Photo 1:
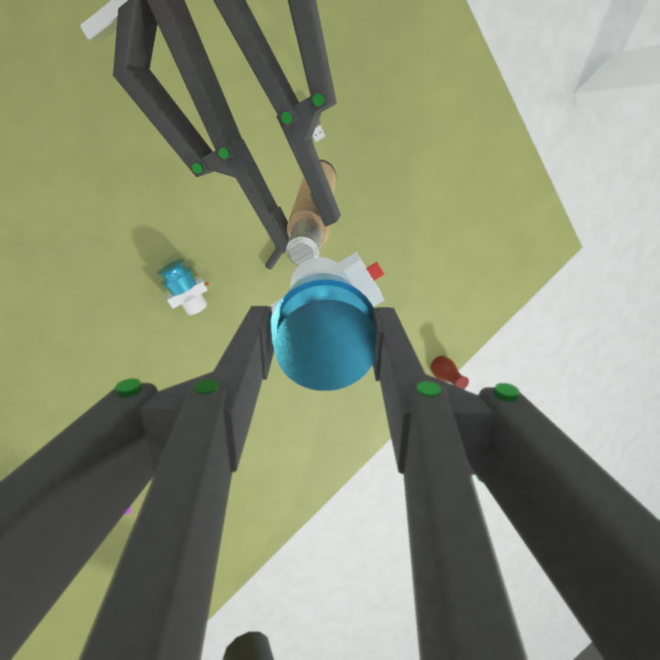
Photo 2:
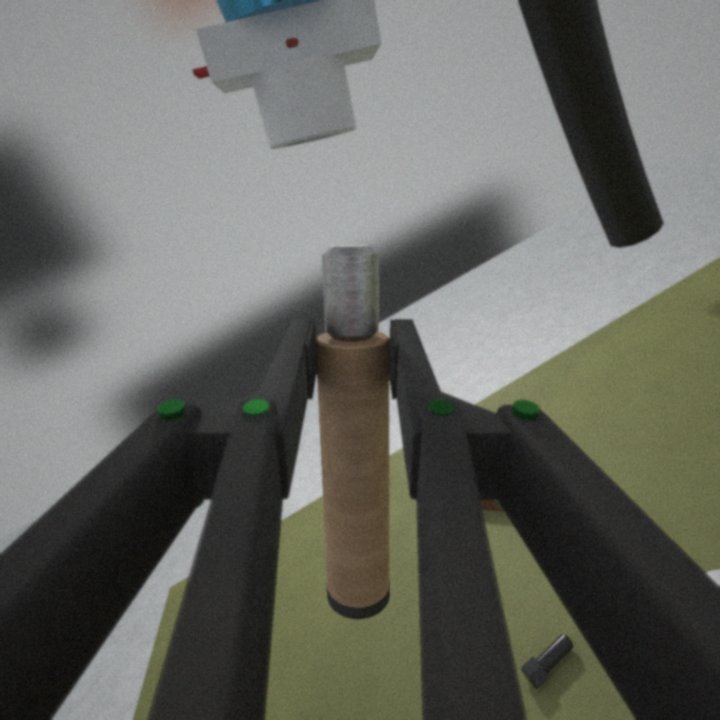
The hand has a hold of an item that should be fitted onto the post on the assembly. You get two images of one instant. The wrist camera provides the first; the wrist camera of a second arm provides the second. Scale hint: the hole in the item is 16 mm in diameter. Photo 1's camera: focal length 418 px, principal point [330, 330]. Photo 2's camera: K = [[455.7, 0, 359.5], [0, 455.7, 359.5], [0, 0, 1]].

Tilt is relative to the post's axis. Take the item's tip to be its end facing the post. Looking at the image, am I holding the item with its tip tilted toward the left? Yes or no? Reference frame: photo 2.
No
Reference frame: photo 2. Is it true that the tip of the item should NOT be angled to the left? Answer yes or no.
no
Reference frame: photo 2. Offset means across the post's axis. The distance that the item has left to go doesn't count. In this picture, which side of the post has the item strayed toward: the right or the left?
It has strayed toward the left.
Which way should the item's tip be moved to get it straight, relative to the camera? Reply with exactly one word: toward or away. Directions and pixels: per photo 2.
toward
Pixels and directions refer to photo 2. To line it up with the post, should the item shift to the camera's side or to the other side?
the camera's side
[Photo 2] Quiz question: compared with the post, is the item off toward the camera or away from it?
Away from it
